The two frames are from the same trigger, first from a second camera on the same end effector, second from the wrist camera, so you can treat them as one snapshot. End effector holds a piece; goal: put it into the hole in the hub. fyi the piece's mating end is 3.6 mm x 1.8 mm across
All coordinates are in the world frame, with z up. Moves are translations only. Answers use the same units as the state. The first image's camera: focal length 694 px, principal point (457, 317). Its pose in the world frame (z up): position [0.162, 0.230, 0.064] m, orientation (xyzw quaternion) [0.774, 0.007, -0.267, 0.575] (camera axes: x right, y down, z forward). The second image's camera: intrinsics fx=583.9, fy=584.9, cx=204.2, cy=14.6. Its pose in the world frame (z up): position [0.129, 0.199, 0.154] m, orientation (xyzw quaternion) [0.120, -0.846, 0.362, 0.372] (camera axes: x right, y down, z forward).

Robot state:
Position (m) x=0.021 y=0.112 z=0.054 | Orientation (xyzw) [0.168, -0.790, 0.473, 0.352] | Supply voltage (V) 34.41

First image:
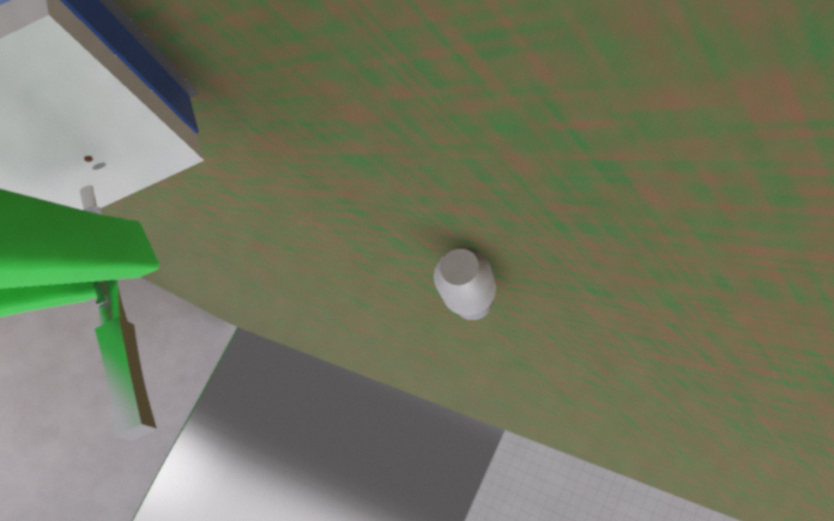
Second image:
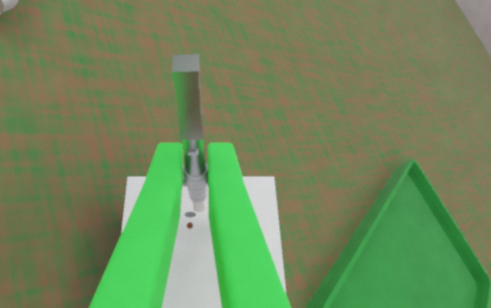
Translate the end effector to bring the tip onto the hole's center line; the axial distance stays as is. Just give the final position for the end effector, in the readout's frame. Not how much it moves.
x=0.023 y=0.109 z=0.052
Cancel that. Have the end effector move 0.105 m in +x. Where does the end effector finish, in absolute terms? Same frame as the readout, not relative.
x=0.126 y=0.112 z=0.054
